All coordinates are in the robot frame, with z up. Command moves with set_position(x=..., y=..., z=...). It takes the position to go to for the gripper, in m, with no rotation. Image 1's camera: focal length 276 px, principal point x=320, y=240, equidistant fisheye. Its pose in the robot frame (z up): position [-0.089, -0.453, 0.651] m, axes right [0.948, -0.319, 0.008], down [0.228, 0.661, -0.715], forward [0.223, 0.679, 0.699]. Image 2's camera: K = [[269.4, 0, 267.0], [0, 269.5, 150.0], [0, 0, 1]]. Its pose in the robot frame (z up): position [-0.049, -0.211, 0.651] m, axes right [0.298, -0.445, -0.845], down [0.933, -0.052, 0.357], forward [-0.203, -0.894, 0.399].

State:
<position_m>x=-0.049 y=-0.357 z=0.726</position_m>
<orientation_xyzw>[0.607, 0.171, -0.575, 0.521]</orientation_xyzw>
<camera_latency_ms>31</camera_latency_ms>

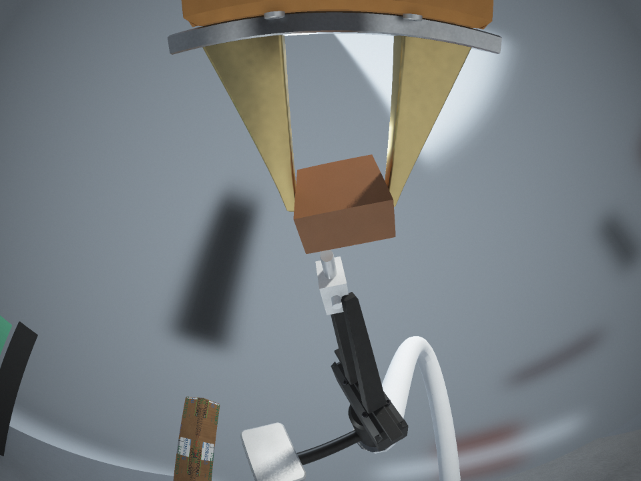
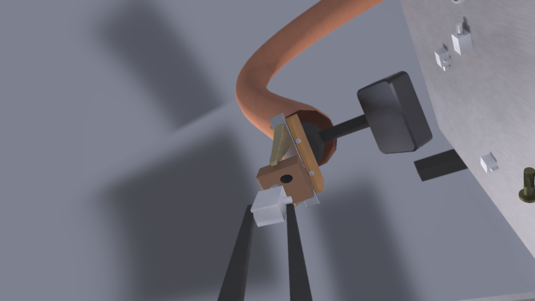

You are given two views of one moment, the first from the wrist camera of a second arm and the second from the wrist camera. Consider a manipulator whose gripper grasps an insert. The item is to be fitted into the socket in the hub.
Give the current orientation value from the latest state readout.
[0.607, 0.171, -0.575, 0.521]
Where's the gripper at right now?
x=-0.049 y=-0.357 z=0.726
